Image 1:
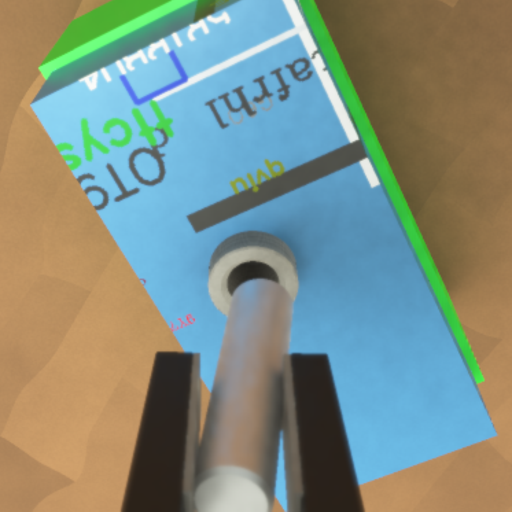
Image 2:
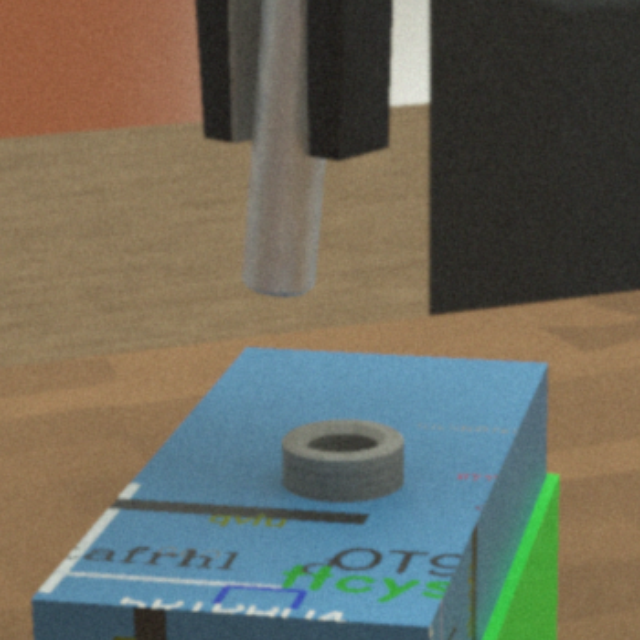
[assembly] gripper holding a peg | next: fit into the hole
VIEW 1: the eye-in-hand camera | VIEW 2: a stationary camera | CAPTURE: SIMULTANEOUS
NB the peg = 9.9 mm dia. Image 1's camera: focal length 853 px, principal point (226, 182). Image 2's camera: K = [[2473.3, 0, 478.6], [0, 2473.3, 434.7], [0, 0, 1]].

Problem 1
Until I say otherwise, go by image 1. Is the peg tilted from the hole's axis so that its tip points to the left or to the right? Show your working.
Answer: Tip at (262, 303)
30 mm back along its center line: (241, 433)
If it were straight, that would be at (268, 431)
The difference has a component of 26.9 px to the left
At about 7.84 px/mm, that's 26.9 / 7.84 = 3.4 mm
Its tail end leans asin(3.4 / 30) = 7° that way, so its tip points to the right
Final answer: Right
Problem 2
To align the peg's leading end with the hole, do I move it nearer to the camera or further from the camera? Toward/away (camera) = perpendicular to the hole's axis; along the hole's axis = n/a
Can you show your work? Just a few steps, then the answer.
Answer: Image 1: tip at (262, 303), hole at (253, 286)
Image 2: tip at (277, 286), hole at (342, 438)
Let g be the gap along the axis, d the offset away from image 1's camera, and s the offset to the right in image 1
s ≈ 1.5 mm
In image 1 it looks 2.6 mm out along the axis: 0.53 g + 0.85 d - 0.01 s = 2.6
In image 2 it looks 20.7 mm out along the axis: 0.94 g + 0.26 d + 0.19 s = 20.7
Solving: g = 25.2 mm, d = -12.6 mm
Final answer: Further
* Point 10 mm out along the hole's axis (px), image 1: (254, 316)
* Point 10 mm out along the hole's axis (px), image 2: (341, 371)
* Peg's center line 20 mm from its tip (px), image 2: (289, 143)
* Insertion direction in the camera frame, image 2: [-0.01, 0.95, 0.33]
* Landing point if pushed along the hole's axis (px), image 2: (281, 460)
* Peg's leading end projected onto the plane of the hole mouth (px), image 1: (258, 229)
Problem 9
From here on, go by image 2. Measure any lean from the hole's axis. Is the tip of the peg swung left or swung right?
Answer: It's swung left.
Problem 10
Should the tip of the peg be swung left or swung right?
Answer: It should be swung right.
